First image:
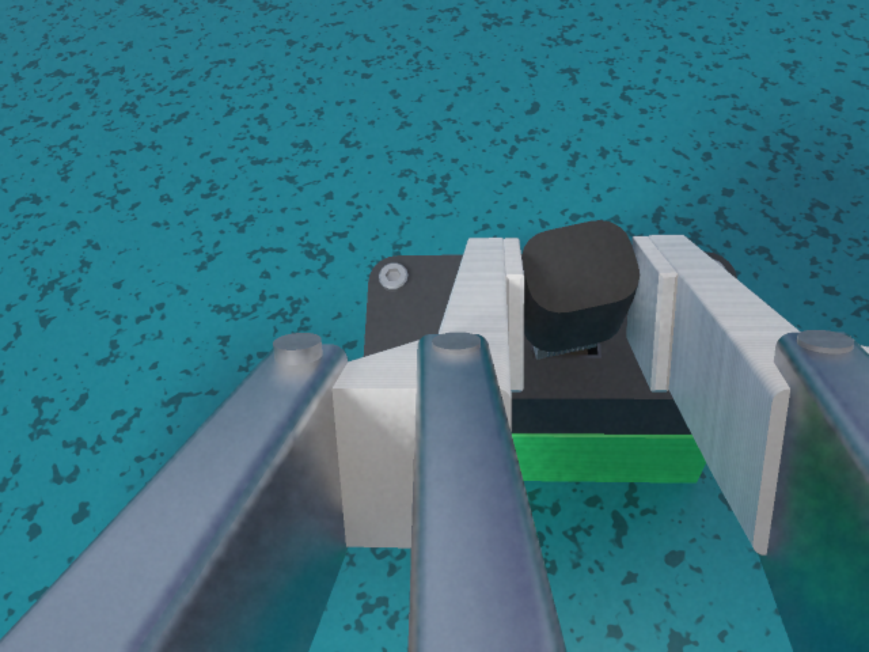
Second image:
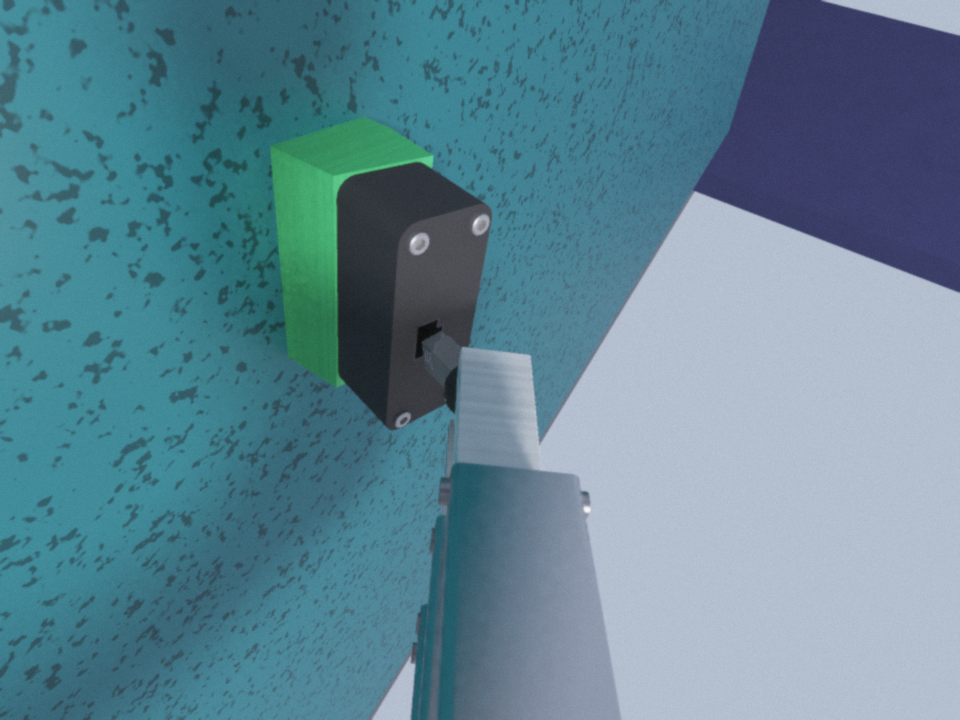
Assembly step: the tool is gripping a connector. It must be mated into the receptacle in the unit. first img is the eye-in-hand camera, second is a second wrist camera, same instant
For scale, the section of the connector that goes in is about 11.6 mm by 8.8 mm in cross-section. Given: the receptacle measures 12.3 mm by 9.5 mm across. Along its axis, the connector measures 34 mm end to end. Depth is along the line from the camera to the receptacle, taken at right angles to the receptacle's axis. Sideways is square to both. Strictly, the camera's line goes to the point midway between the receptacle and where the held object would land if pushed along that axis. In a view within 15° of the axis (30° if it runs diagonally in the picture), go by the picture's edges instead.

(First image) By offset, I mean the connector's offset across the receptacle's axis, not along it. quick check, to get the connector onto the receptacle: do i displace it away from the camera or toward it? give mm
away from the camera, 2.4 mm
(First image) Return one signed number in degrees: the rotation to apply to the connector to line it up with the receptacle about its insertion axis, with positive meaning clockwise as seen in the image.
13
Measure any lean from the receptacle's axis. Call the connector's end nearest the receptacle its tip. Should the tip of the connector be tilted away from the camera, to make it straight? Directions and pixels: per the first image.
No
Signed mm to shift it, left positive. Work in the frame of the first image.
-0.7 mm
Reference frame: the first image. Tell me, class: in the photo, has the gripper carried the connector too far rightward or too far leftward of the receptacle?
It has carried it too far leftward.
